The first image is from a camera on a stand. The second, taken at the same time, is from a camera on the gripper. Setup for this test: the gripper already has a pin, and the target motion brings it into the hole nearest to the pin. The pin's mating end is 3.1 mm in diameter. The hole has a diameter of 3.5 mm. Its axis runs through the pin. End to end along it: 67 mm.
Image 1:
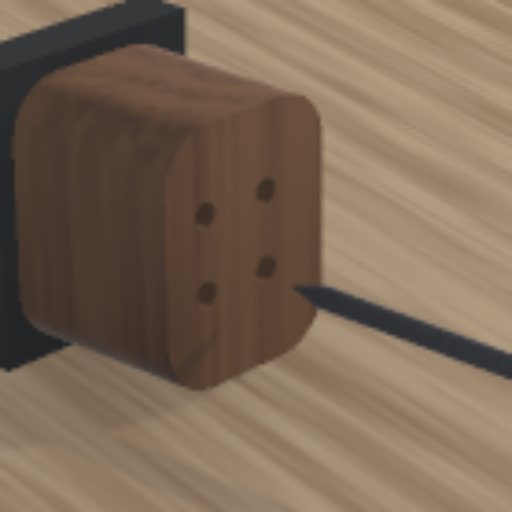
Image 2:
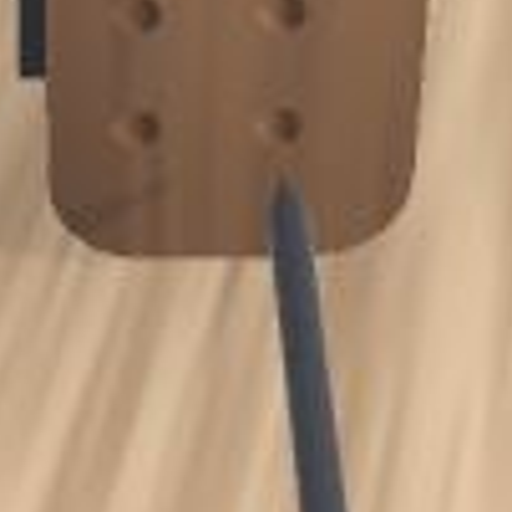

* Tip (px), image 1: [293, 286]
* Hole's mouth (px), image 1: [266, 268]
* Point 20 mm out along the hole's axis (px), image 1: [385, 312]
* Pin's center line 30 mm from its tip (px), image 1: [476, 354]
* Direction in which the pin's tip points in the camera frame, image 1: [-0.83, -0.28, 0.48]
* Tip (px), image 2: [282, 177]
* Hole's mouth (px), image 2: [278, 126]
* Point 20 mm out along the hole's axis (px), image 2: [300, 308]
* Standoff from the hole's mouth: 4.7 mm
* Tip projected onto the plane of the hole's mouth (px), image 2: [278, 137]
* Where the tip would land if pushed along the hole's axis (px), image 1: [266, 276]
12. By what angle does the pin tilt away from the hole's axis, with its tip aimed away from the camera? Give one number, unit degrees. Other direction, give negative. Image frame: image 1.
0
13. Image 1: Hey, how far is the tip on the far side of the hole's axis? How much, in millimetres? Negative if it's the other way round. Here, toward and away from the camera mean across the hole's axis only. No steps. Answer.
0.6
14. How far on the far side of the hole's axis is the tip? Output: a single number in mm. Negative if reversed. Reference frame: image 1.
0.6
